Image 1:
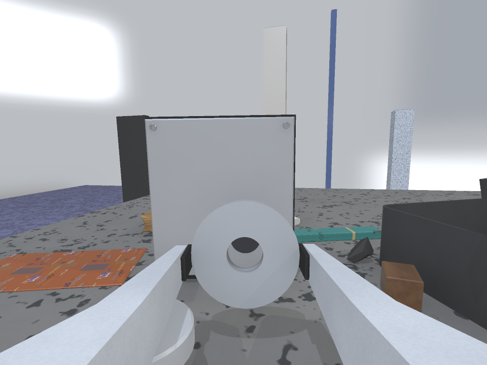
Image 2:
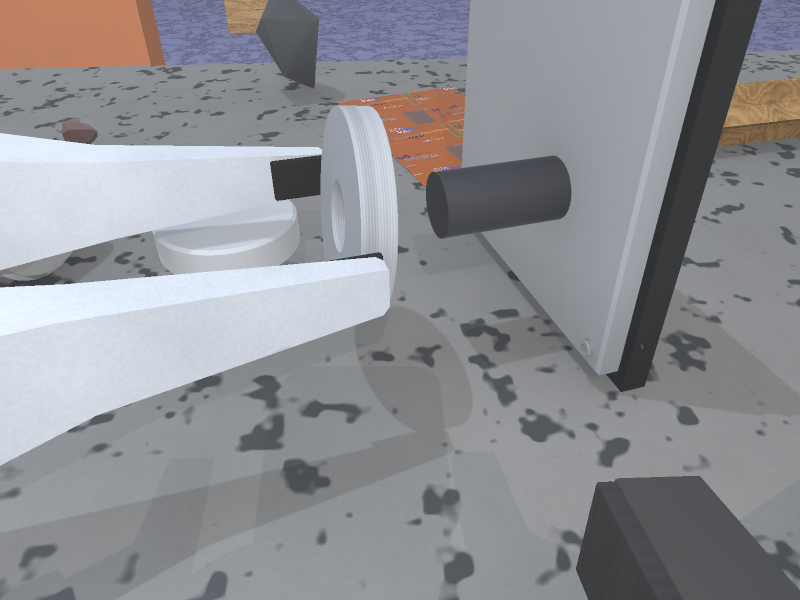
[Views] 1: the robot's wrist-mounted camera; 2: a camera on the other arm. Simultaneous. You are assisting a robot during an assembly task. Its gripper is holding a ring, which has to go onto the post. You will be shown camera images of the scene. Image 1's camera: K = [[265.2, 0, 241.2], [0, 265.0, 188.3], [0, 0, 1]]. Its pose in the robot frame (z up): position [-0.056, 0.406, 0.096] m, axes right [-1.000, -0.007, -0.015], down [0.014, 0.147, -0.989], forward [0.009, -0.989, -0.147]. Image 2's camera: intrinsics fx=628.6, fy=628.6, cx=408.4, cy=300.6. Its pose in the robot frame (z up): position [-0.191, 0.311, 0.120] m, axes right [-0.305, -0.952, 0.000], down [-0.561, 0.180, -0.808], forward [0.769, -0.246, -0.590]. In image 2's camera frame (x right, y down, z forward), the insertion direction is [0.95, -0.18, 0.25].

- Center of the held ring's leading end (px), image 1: (245, 250)
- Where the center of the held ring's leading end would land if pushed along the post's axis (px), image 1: (245, 239)
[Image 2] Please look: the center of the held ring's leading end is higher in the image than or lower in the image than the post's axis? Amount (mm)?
0 mm
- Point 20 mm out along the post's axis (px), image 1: (245, 252)
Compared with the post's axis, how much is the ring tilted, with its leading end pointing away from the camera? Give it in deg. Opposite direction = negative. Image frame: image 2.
1
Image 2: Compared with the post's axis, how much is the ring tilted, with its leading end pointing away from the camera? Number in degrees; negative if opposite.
1
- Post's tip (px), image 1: (245, 239)
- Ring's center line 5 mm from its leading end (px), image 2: (350, 216)
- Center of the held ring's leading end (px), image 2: (370, 215)
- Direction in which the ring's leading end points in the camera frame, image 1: [0.04, -0.04, 1.00]
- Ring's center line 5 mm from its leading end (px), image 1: (245, 253)
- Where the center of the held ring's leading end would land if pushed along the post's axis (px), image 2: (436, 205)
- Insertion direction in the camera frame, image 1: [0.01, -0.15, 0.99]
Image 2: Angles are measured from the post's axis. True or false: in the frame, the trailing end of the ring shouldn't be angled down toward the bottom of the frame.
False
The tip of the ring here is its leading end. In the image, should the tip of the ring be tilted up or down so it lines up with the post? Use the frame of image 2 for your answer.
up
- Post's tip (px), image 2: (436, 205)
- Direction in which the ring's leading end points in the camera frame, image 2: [0.96, -0.07, 0.28]
